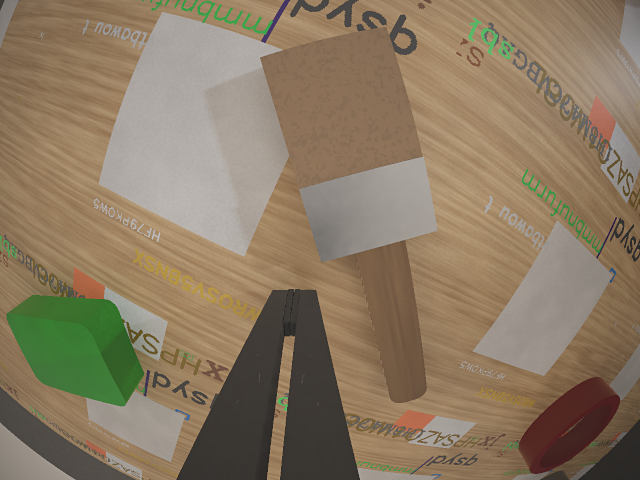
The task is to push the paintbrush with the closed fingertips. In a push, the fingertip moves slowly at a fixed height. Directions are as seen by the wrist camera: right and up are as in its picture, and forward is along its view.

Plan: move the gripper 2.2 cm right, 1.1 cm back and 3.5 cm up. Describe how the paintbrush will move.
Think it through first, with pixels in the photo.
The push goes from [294, 295] to [353, 202].
In the photo, it goes mostly up.
The center of mass is at [373, 224].
The push's line passes left of the center of mass.
Pushing up, left of the center of mass, turns it clockwise.
Answer: It slides, and turns clockwise by about 10° (seen from above).
